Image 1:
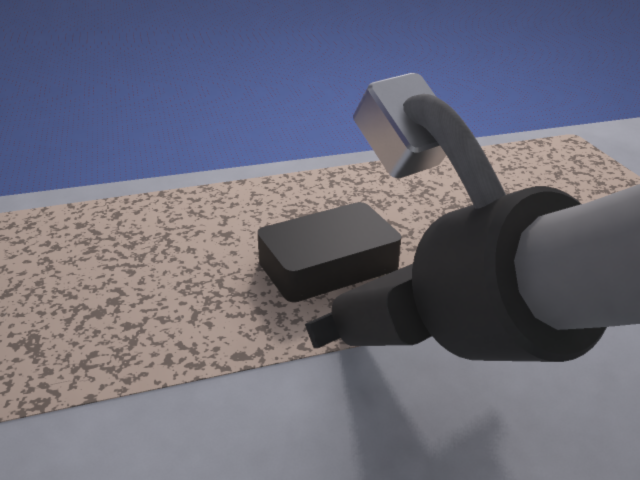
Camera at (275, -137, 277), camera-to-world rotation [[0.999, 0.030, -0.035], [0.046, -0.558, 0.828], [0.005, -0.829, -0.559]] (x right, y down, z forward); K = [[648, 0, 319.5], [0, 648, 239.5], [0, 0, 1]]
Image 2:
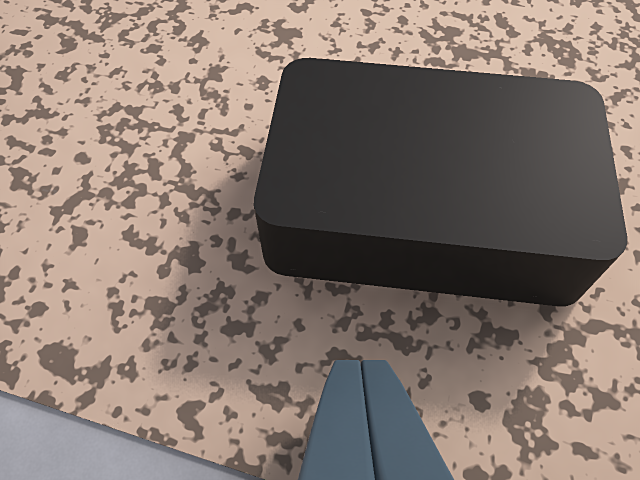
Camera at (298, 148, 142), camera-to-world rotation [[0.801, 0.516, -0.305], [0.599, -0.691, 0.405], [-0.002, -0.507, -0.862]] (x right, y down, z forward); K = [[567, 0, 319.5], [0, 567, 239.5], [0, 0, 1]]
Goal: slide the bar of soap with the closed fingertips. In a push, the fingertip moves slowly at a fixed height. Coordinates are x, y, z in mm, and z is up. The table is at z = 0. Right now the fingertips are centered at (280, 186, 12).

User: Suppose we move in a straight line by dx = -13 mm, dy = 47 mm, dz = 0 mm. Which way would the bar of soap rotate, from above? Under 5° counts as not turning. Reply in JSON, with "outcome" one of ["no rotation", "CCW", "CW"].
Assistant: {"outcome": "no rotation"}

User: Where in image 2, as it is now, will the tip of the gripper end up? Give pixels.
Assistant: (418, 205)
